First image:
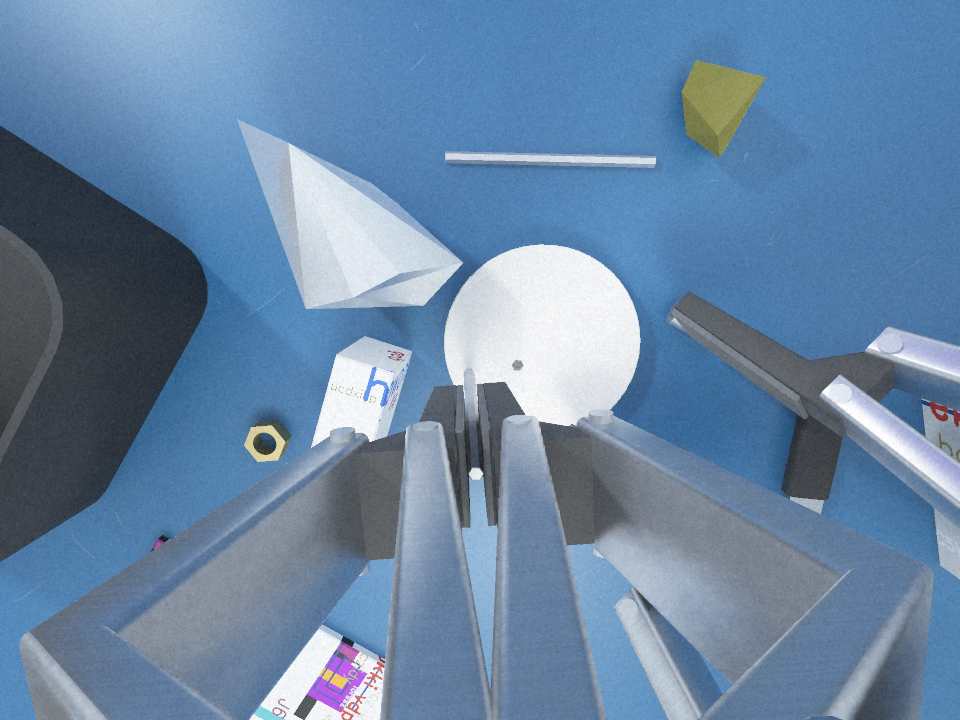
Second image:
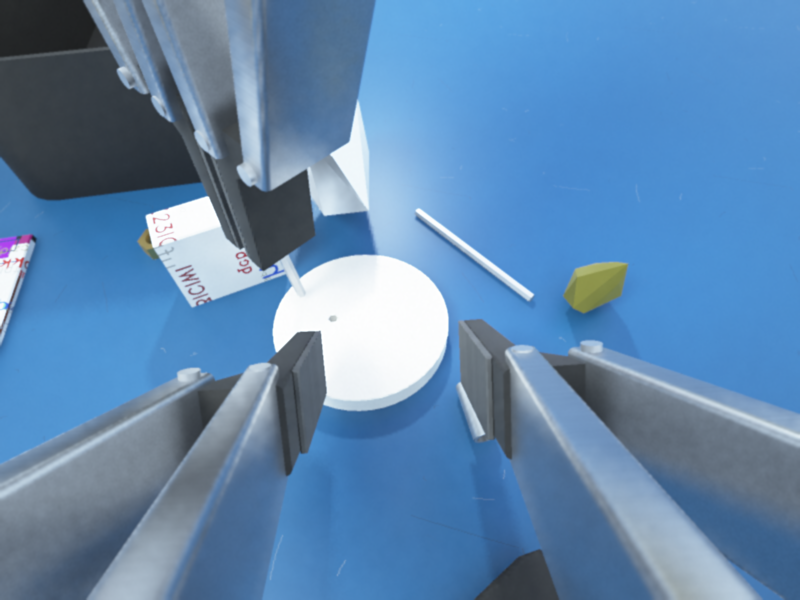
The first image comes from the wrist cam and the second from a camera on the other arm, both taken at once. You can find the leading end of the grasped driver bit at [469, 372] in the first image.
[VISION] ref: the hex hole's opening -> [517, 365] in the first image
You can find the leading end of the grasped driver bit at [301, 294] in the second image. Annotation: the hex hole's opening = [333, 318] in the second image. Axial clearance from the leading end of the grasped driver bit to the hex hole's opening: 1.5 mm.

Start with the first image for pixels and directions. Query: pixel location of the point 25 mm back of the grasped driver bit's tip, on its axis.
[470, 401]
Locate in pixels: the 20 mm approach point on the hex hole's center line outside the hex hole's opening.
[520, 378]
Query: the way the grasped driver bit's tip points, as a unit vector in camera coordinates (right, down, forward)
[-0.04, -0.32, 0.95]
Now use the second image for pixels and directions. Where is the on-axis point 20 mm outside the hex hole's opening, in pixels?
[325, 284]
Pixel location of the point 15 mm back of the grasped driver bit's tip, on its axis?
[291, 273]
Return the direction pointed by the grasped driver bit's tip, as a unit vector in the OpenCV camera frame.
[0.06, 0.46, 0.88]
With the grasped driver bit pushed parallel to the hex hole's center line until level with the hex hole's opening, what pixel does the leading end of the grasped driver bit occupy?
[302, 296]
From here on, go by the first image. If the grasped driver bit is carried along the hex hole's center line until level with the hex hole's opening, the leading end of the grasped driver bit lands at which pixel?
[469, 371]
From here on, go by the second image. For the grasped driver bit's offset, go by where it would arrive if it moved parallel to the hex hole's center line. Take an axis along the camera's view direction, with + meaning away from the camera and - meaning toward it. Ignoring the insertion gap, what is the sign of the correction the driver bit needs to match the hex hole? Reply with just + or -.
-
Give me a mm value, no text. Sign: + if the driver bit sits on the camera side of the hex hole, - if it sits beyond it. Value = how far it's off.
-13.7
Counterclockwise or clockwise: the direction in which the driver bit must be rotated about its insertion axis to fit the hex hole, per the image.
clockwise
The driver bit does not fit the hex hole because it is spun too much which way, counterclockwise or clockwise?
counterclockwise
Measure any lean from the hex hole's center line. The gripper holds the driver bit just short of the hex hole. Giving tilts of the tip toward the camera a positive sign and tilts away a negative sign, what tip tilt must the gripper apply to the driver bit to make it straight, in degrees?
+7°
